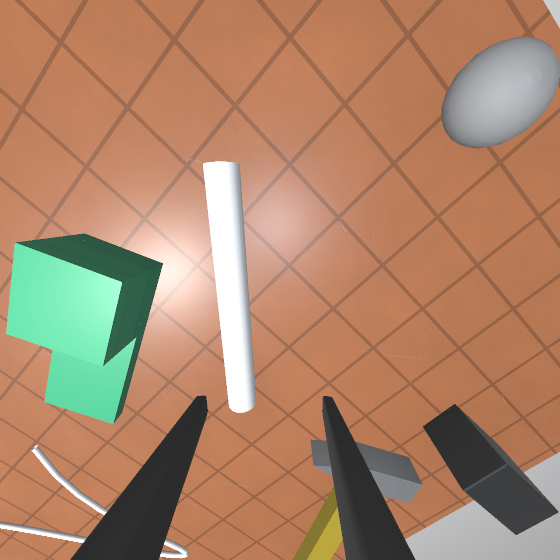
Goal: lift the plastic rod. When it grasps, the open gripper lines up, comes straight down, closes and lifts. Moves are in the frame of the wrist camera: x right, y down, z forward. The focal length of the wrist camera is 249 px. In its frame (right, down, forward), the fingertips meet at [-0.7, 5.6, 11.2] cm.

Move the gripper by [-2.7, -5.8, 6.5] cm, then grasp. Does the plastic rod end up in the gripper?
Yes.

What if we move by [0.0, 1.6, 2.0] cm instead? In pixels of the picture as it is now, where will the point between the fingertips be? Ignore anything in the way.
[266, 415]

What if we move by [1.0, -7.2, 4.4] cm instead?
[284, 254]

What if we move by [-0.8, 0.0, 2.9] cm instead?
[253, 379]

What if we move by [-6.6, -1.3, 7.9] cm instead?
[185, 335]

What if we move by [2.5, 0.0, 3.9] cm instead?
[309, 372]

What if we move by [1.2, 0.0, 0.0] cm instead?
[291, 404]

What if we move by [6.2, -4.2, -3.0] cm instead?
[447, 321]

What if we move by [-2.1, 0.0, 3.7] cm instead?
[233, 373]
